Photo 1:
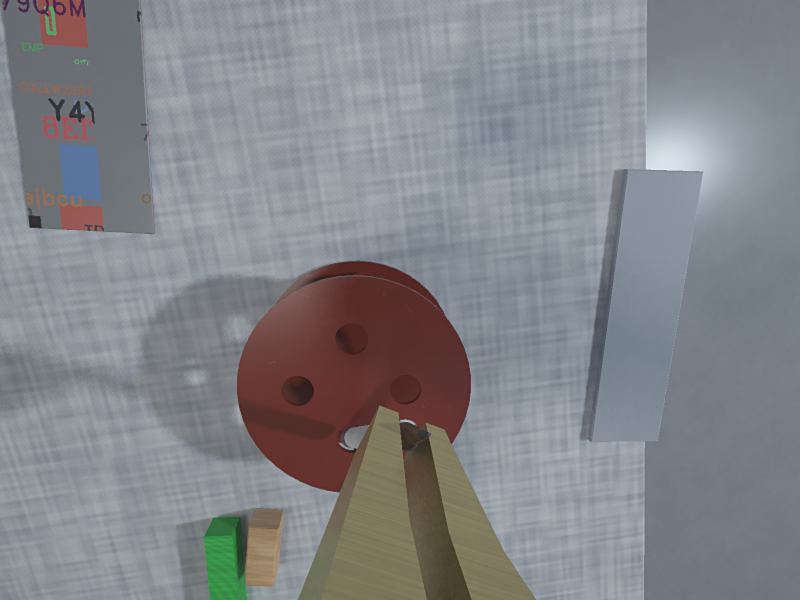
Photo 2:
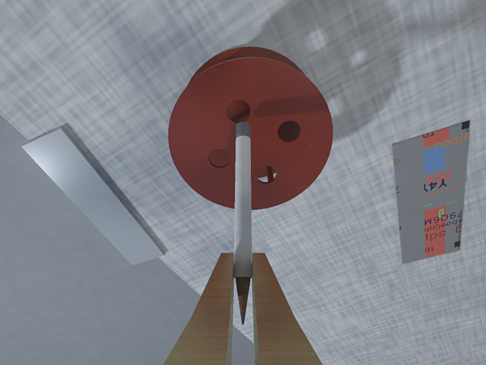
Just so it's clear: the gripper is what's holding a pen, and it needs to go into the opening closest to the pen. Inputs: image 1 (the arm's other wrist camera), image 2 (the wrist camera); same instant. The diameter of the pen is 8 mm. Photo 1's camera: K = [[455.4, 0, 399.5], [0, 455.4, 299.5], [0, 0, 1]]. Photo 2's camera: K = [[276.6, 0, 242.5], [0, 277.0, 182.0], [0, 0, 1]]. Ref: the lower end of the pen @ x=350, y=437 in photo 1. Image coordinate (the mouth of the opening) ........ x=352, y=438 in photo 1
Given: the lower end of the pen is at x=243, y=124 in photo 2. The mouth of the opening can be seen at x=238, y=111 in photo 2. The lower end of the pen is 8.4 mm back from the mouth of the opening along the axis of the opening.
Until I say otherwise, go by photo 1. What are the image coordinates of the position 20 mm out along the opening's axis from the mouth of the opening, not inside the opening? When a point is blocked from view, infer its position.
x=350, y=465
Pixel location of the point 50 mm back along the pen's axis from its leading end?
x=377, y=436
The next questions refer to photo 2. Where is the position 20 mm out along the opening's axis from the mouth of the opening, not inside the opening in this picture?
x=238, y=124
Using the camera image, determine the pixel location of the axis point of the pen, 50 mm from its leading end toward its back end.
x=243, y=209
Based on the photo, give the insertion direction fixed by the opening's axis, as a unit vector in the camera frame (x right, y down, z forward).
[-0.01, -0.54, 0.84]
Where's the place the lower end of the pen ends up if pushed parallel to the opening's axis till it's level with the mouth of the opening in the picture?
x=243, y=119
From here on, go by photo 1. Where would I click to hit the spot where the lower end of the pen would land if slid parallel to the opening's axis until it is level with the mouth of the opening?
x=350, y=428
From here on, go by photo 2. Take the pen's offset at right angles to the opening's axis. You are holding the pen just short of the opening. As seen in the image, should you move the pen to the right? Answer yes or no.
No
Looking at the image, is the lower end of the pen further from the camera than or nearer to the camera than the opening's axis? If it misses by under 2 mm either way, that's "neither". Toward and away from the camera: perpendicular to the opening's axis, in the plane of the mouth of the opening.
Further
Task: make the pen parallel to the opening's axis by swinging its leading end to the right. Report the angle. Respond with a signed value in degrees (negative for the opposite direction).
-0.7
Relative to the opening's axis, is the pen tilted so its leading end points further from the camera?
No
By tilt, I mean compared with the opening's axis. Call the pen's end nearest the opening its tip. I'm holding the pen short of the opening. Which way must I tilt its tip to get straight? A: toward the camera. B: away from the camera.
B
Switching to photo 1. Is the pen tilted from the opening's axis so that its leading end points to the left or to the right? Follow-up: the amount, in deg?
Left, 10.3°
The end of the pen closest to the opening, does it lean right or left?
It leans left.
